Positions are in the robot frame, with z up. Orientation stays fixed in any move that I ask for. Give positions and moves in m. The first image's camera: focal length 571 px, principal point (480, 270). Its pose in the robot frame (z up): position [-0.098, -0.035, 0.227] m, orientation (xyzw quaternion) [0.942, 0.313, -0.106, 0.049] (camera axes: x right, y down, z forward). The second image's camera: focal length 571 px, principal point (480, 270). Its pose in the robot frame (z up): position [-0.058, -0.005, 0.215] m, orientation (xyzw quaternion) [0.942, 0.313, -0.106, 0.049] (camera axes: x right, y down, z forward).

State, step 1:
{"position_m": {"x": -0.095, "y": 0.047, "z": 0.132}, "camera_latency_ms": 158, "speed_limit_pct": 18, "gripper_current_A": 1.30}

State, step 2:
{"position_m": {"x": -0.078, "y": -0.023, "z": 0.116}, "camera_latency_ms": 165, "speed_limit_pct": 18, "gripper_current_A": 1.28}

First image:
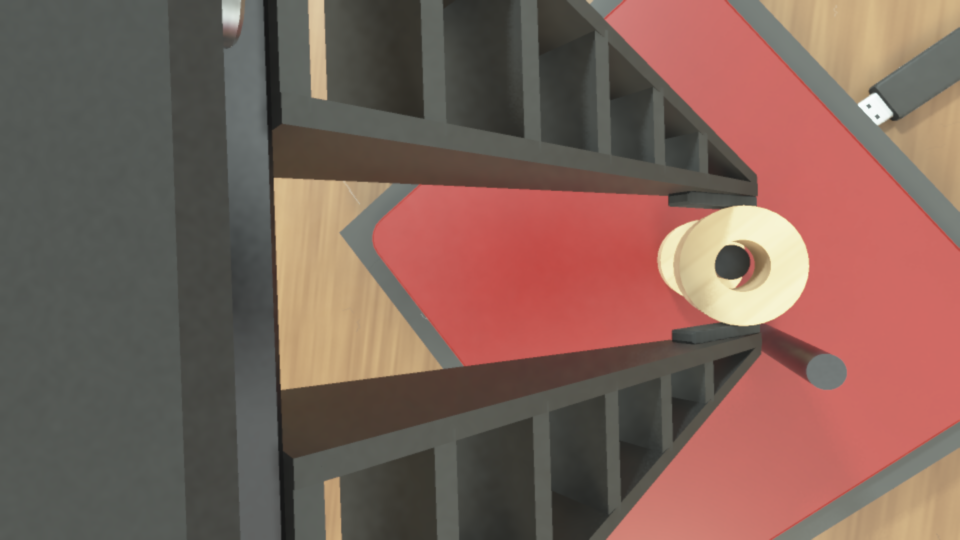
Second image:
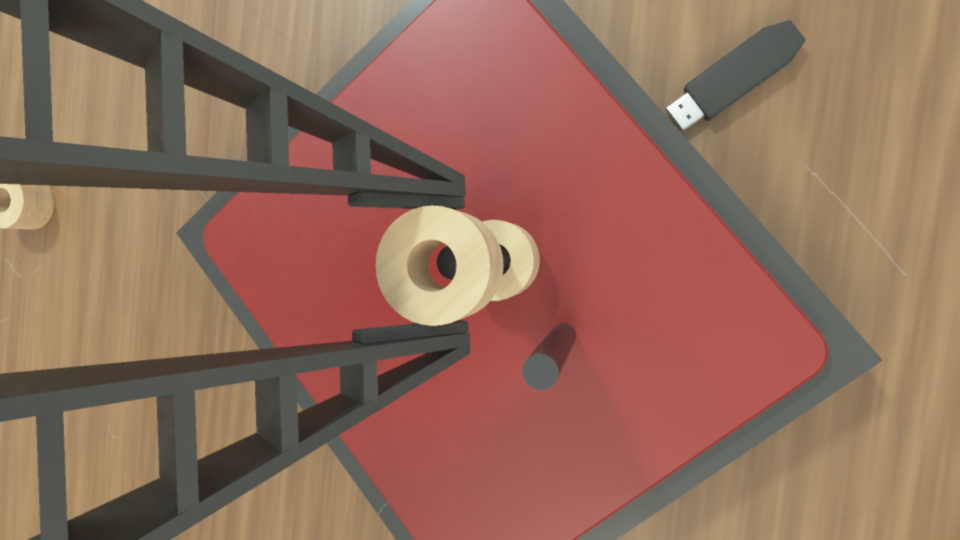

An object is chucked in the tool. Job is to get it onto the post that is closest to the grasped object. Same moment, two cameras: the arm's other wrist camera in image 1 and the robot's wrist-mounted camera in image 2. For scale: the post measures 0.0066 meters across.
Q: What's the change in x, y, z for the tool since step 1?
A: {"x": 0.017, "y": -0.070, "z": -0.016}

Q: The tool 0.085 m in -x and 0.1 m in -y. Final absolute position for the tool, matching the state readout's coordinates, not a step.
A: {"x": -0.163, "y": -0.123, "z": 0.116}

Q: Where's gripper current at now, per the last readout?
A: 1.28 A
